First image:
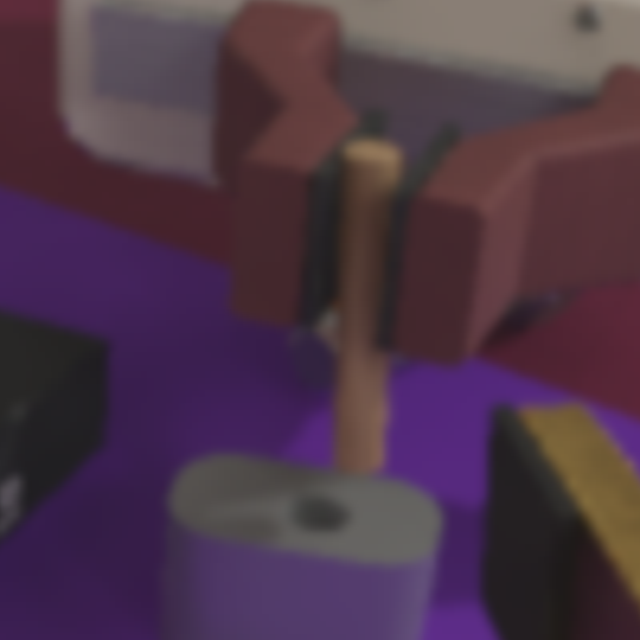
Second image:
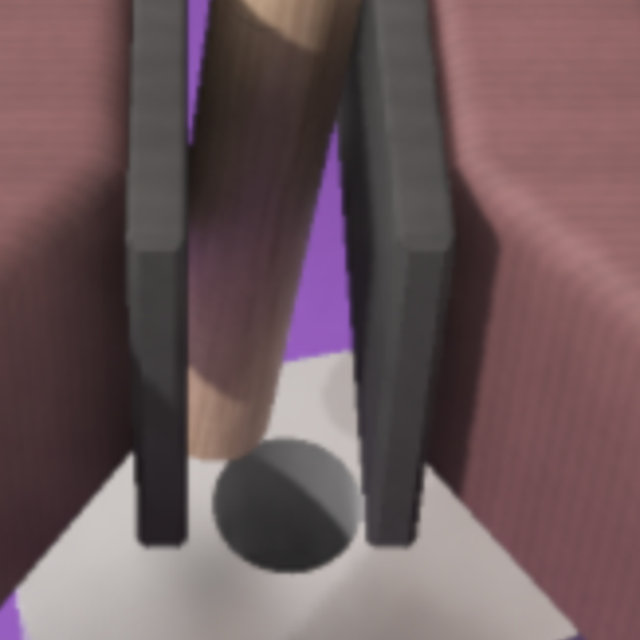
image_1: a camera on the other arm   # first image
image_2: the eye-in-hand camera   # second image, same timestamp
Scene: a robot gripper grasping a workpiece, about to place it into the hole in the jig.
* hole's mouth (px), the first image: (317, 513)
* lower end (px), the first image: (357, 463)
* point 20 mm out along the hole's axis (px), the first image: (332, 392)
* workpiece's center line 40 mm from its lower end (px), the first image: (369, 189)
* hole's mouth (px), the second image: (286, 504)
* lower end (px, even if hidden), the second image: (211, 412)
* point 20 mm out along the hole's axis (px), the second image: (297, 327)
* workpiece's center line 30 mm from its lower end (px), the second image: (265, 110)
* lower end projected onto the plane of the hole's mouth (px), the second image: (210, 496)
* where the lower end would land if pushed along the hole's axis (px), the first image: (348, 524)

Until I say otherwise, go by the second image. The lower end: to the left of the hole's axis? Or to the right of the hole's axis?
left

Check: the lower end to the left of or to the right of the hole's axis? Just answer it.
left

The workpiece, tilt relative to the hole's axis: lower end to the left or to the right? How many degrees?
left, 5.0°

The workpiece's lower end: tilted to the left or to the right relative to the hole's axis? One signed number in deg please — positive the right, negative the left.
-5.0

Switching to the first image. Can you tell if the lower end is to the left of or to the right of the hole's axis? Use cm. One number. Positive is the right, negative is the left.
0.5

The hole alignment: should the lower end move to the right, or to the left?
left

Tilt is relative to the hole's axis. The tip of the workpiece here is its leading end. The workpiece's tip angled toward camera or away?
toward
